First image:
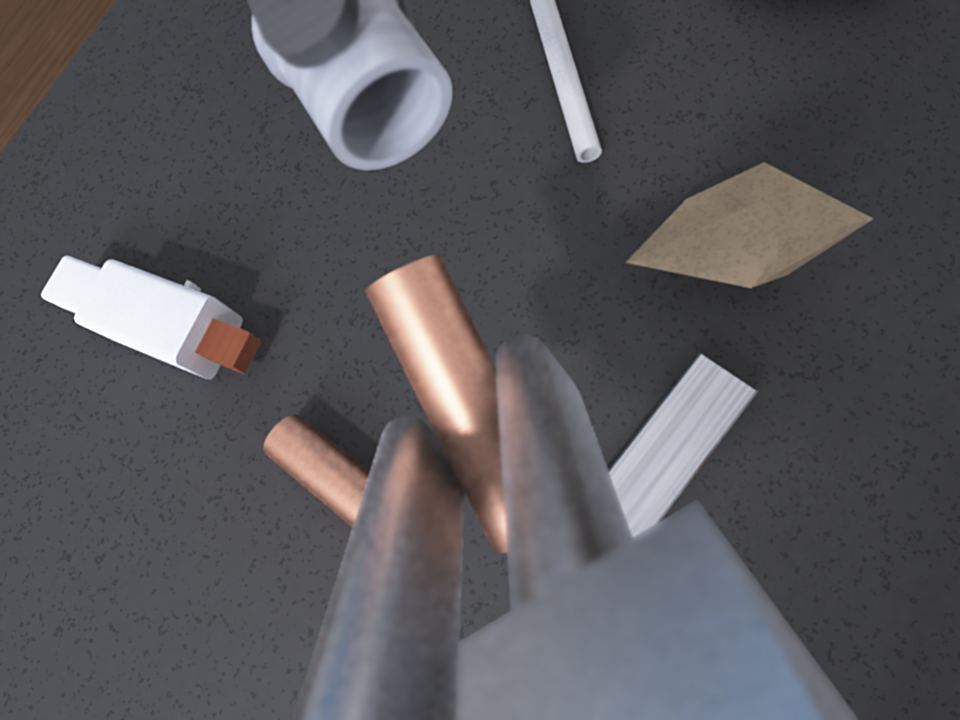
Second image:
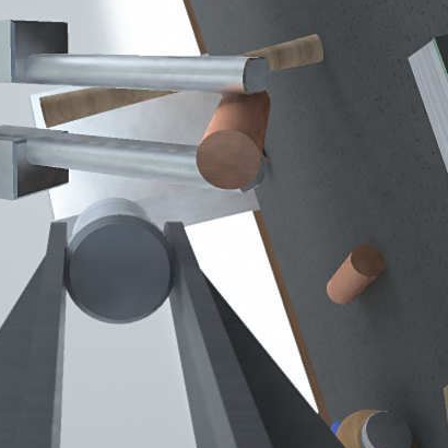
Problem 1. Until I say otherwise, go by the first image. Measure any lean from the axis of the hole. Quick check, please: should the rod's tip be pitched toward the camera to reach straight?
No

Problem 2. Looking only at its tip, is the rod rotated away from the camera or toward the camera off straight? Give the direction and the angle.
Toward the camera, 20°

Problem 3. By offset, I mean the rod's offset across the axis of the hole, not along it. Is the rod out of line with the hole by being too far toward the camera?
No

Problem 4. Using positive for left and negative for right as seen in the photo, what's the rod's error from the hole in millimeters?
+12 mm

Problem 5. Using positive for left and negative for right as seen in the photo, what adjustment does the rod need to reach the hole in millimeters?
-12 mm
